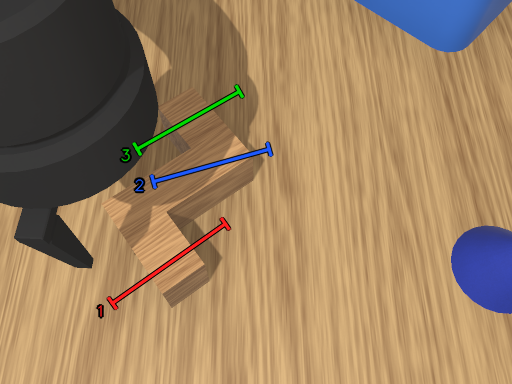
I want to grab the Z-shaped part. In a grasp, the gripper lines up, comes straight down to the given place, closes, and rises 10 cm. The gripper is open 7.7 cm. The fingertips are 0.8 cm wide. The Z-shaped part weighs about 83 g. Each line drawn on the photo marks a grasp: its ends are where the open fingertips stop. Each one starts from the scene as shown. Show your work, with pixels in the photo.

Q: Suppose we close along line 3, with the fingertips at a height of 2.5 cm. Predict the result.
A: Open fingertips: (137, 149) and (239, 91)
Way in: clear.
The fingers overlap it by 0.7 cm from their tips.
Width at the pads: 2.6 cm
Once gripped, the pads press on it head-on.
Weight: about 83 g
Center of mass: (182, 191), 4.8 cm horizontally from the middle of where it's gripped
The pads can hold that.
Answer: It's held firmly, and lifts cleanly.

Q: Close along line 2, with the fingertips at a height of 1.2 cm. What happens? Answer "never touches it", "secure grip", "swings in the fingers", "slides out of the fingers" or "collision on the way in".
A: Open fingertips: (153, 181) and (269, 149)
Way in: clear.
The fingers overlap it by 2.0 cm from their tips.
Width at the pads: 3.4 cm
Once gripped, the pads press on it about 20° from head-on.
Weight: about 83 g
Center of mass: (182, 191), 2.0 cm horizontally from the middle of where it's gripped
The pads can hold that.
Answer: secure grip
